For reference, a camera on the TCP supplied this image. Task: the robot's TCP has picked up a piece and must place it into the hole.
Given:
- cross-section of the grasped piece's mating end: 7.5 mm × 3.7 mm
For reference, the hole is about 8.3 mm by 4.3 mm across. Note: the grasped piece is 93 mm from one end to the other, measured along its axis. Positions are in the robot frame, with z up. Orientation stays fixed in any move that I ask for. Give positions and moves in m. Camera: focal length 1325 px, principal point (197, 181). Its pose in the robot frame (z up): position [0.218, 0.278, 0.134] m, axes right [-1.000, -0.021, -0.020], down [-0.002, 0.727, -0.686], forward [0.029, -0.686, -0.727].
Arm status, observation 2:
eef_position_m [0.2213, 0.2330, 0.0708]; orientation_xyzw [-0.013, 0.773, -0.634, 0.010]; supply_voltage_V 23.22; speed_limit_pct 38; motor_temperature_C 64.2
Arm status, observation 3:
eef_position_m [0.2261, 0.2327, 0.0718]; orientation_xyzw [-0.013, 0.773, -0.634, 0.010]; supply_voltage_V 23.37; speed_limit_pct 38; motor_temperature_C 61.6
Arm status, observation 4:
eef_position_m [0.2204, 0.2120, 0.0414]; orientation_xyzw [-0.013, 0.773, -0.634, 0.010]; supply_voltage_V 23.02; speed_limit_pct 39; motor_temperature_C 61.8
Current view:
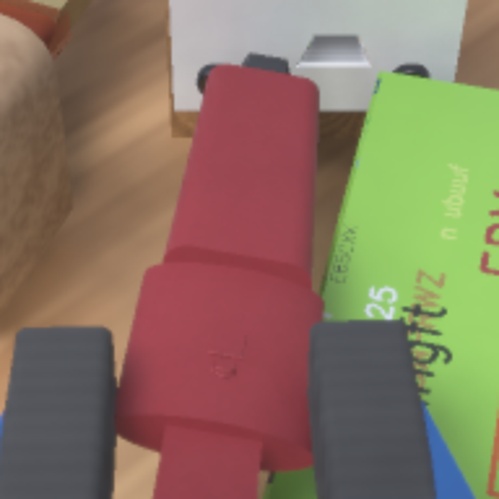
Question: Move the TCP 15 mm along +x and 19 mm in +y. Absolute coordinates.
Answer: [0.2354, 0.2310, 0.0414]

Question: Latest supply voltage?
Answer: 23.02 V
